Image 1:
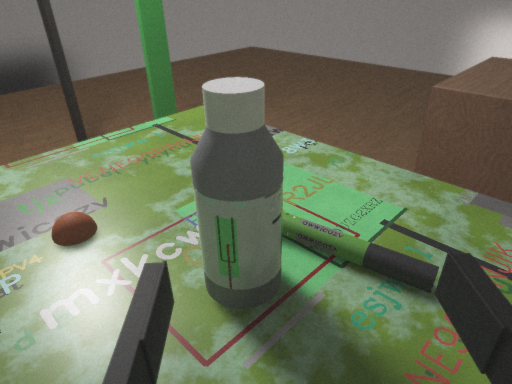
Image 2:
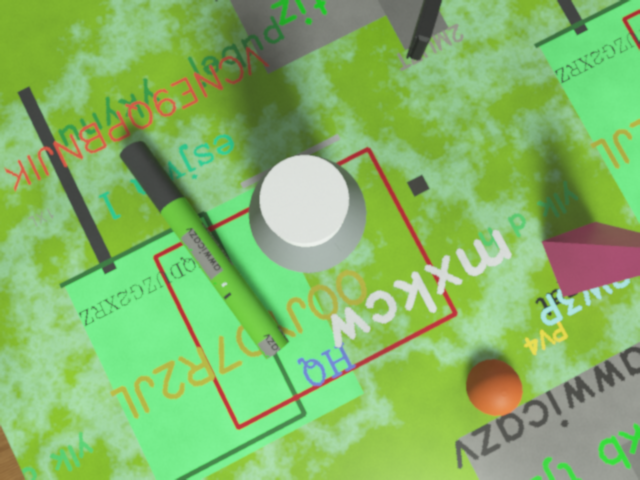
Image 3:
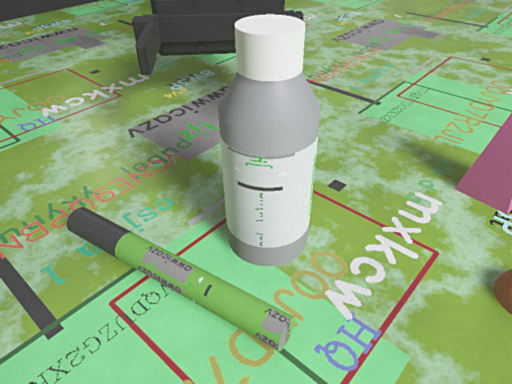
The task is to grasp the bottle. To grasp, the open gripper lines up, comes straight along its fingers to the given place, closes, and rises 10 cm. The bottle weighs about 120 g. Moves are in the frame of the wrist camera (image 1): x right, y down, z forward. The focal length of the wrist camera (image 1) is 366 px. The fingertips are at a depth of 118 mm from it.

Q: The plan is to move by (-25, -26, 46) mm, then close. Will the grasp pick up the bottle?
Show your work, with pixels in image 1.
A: Open fingertips: (139, 199) and (333, 193)
Their height above the table: 77 mm
Way in: clear.
Between the pads: nothing. They close 4 mm short of it.
Answer: No

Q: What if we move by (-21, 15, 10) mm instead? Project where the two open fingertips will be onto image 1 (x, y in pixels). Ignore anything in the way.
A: (118, 318) and (366, 310)

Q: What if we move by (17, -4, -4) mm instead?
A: (224, 273) and (503, 264)
